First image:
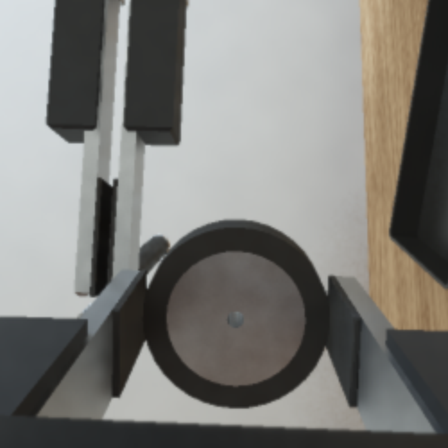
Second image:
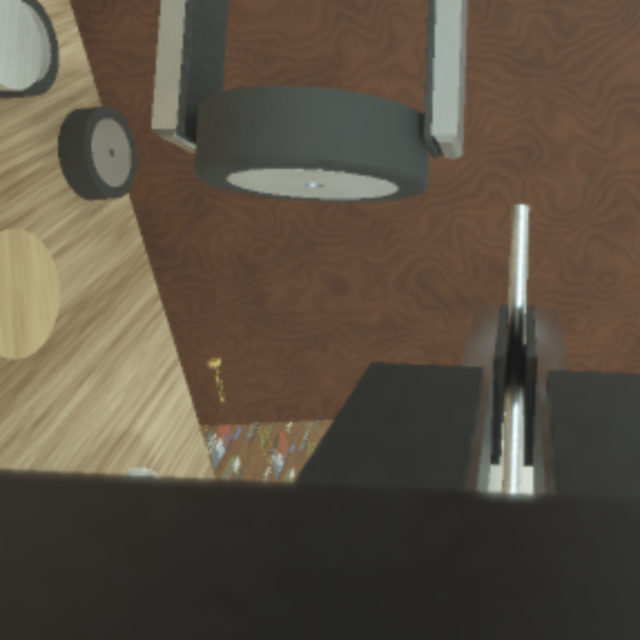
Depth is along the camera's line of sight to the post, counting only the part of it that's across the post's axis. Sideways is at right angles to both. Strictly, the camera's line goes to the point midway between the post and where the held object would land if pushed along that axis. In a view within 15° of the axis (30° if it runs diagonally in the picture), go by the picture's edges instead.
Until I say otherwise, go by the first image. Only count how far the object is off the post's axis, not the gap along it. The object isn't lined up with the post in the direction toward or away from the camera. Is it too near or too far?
Too near

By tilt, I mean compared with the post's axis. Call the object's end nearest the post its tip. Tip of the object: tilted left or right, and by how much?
Left by 2°

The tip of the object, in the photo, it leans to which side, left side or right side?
left

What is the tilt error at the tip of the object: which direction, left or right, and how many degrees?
Left, 2°

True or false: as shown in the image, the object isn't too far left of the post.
True

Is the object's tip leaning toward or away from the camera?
It's leaning toward the camera.

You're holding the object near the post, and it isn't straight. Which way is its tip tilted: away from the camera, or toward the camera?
toward

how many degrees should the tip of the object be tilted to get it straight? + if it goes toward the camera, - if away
-3°
